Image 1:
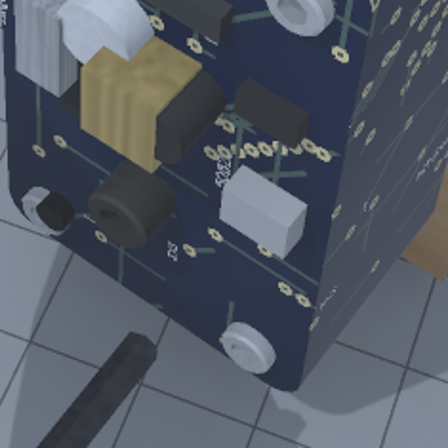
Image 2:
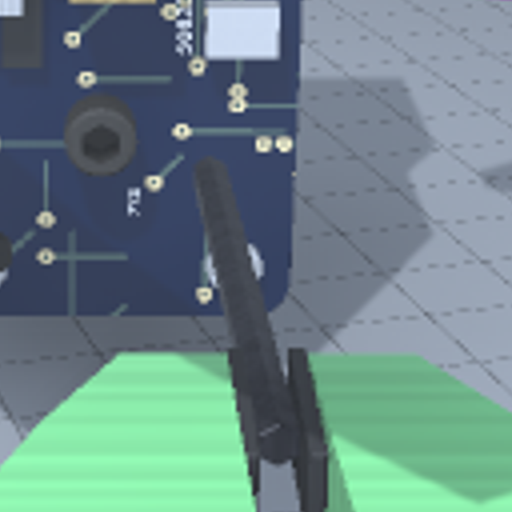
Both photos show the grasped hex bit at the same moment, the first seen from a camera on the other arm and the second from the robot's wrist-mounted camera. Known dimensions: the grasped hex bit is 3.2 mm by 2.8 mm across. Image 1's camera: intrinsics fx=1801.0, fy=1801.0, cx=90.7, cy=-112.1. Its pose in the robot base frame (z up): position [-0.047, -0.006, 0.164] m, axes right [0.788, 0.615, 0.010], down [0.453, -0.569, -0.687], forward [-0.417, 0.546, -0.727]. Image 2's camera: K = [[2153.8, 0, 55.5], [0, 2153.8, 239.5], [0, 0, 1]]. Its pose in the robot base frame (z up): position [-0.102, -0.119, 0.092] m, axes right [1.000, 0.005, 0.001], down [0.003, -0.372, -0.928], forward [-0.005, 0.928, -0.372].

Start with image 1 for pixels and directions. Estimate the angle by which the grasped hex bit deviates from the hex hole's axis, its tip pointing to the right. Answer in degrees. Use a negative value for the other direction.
-2
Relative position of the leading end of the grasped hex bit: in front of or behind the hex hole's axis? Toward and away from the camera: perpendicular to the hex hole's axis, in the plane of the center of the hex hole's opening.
In front
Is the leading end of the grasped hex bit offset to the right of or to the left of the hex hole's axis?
Right
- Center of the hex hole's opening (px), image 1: [114, 224]
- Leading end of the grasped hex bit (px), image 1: [144, 343]
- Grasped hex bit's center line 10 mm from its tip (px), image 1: [74, 432]
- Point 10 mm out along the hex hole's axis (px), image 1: [44, 301]
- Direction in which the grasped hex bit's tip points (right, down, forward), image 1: [0.59, -0.58, 0.56]
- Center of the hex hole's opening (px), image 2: [101, 144]
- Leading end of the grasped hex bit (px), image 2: [208, 172]
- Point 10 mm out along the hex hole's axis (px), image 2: [102, 182]
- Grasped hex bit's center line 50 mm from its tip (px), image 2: [275, 432]
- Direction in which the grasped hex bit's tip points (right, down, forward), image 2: [-0.02, -0.37, 0.93]
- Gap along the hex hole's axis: 8.0 mm
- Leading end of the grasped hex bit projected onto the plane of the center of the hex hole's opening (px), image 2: [203, 141]
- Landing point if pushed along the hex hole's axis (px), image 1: [199, 278]
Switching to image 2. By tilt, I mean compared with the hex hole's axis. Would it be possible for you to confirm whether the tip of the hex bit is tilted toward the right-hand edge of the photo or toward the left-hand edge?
It is tilted toward the left-hand edge.
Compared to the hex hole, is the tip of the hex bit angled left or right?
Left.
